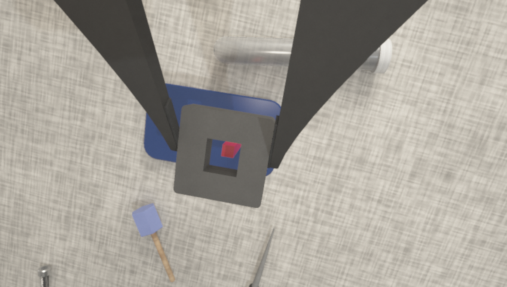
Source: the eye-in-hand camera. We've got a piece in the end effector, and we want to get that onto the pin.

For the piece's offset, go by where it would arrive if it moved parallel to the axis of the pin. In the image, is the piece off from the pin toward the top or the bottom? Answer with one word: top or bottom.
top
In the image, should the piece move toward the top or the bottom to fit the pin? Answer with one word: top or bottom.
bottom
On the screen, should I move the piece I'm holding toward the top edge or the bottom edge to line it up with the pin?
bottom
